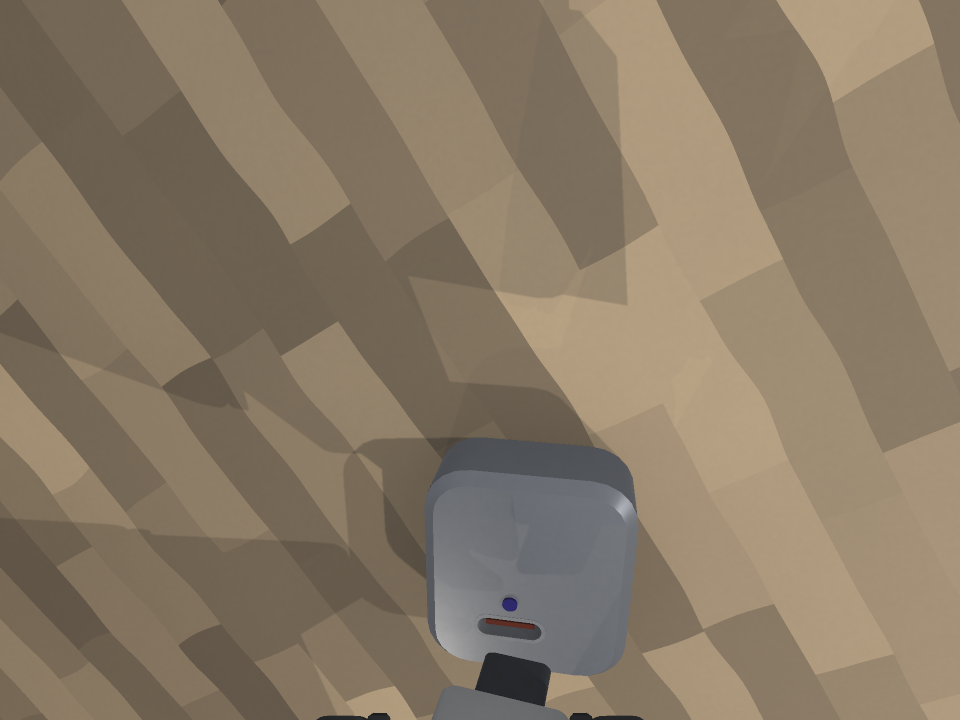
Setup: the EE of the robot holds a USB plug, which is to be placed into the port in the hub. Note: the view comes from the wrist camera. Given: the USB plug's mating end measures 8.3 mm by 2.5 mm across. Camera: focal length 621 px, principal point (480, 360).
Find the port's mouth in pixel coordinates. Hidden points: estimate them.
(509, 628)

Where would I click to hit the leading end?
(518, 663)

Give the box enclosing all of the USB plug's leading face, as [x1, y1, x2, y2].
[485, 651, 551, 676]

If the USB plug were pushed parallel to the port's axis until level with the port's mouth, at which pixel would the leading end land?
(523, 623)

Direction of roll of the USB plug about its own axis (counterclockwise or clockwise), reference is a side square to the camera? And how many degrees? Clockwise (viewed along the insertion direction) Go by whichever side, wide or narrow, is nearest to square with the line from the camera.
counterclockwise, 8°

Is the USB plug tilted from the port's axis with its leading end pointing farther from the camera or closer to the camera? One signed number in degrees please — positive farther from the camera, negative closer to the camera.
-3

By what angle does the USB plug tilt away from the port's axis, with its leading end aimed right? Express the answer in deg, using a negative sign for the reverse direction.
5

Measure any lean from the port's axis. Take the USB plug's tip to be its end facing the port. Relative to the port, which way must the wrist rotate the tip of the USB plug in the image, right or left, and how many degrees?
Left, 5 degrees

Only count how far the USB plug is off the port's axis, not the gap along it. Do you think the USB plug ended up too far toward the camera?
Yes

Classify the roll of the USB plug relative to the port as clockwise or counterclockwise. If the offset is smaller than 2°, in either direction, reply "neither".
neither
